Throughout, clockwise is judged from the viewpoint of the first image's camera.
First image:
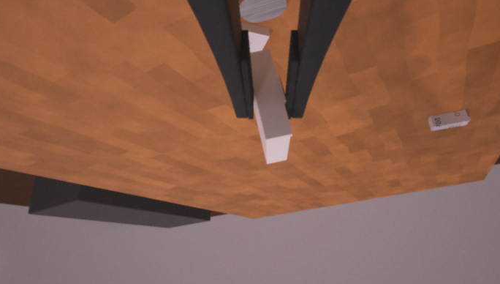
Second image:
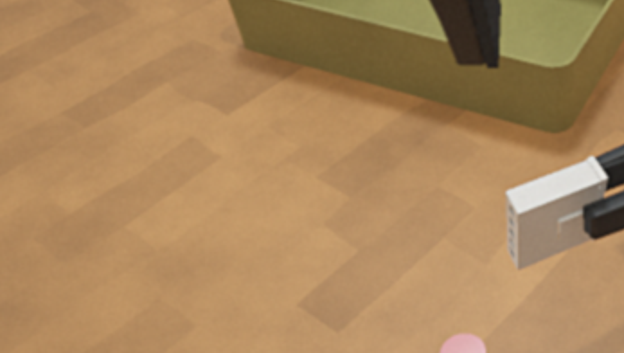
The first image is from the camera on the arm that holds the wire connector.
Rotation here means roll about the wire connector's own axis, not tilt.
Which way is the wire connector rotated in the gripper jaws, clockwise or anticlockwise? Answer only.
Anticlockwise
